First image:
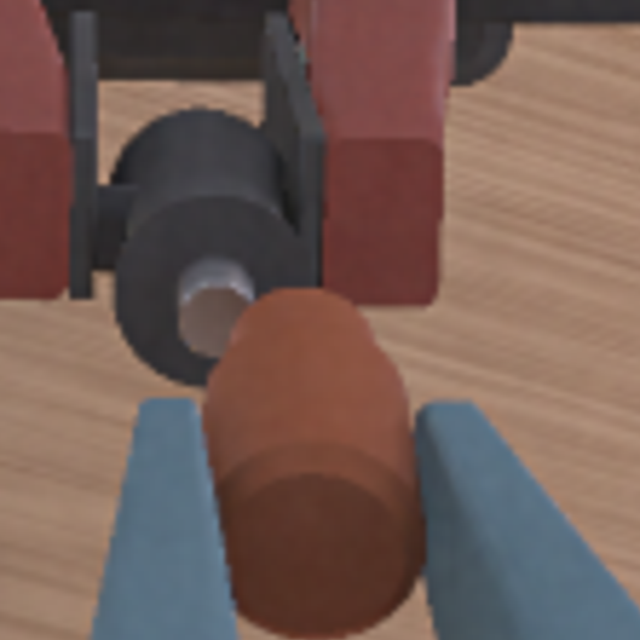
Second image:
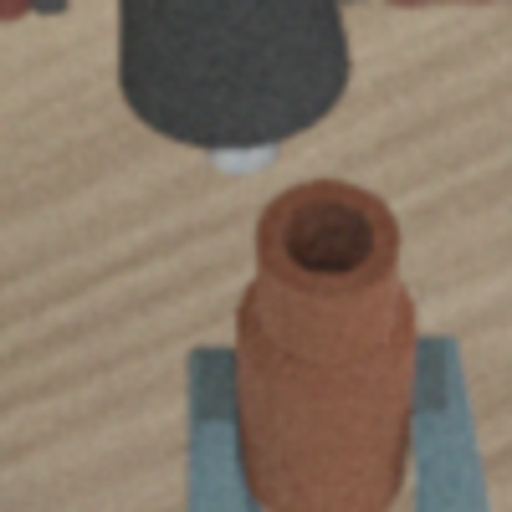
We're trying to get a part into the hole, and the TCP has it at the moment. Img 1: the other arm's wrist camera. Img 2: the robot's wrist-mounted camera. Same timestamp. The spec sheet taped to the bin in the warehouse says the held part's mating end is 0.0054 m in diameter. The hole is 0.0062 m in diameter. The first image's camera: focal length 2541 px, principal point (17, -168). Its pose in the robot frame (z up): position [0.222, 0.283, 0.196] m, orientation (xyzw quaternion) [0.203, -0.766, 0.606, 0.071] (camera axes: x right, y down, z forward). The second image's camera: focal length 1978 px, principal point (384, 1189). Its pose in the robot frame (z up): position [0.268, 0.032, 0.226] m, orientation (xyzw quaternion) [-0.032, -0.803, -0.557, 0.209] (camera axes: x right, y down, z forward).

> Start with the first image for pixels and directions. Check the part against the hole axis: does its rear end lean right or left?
Left

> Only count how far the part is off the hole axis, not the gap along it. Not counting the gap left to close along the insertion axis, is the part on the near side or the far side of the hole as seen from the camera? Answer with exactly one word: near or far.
far

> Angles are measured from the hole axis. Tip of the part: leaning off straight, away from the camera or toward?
Toward

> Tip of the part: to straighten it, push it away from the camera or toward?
Away
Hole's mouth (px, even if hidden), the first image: (302, 355)
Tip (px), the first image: (218, 321)
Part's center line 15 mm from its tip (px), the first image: (206, 245)
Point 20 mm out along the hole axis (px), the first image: (295, 228)
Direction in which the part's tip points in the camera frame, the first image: [-0.02, 0.18, -0.98]
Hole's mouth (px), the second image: (327, 237)
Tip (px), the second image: (242, 144)
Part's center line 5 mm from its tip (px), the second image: (235, 72)
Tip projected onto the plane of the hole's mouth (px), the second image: (245, 224)
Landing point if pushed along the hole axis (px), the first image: (217, 366)

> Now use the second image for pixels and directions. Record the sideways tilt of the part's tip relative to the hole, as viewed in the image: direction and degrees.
Right, 3.4°
